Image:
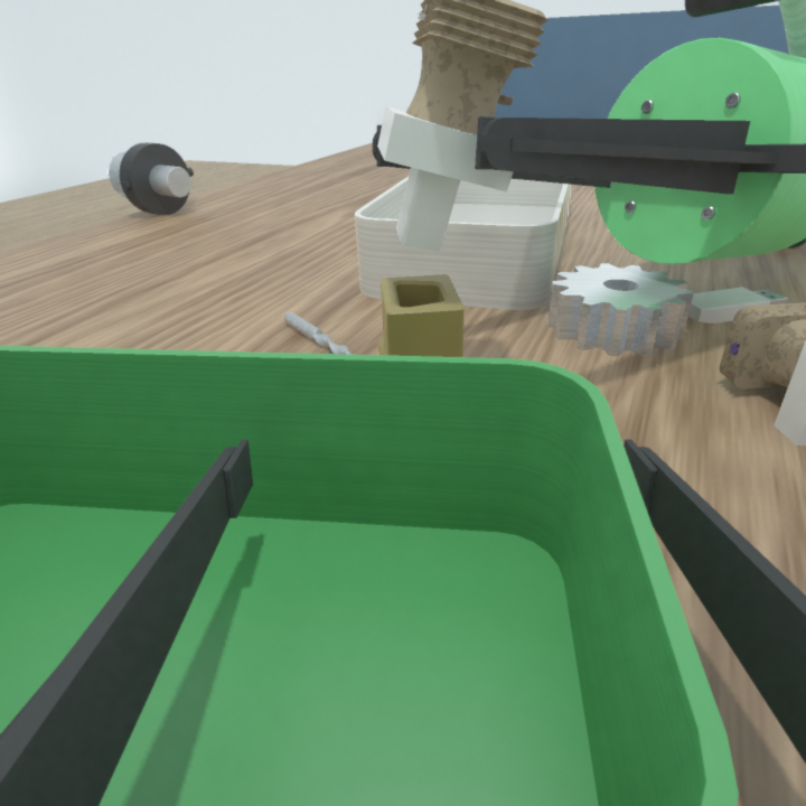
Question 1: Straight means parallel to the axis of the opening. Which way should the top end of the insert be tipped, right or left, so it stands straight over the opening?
It should be tipped left.
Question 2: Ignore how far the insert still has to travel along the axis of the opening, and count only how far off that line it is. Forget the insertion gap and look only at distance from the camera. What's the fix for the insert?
Move it toward the camera.
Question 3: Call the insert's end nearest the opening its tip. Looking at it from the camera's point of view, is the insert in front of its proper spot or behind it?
behind
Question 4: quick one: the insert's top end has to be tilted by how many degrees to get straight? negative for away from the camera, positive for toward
+3.5°
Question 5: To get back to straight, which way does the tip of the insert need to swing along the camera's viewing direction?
Away from the camera
